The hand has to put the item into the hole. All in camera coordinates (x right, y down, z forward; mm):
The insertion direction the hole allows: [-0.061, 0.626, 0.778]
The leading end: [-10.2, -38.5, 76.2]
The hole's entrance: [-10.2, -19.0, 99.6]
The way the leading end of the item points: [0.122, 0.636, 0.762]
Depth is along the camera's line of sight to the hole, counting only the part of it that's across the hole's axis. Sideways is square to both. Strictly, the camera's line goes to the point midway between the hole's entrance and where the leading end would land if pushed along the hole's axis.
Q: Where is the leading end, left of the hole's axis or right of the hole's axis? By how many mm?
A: left, 2 mm
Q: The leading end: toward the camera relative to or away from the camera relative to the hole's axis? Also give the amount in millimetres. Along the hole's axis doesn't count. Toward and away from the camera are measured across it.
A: away, 1 mm
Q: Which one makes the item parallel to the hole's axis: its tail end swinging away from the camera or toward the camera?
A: toward
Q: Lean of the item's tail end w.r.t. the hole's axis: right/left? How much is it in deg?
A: left, 10°
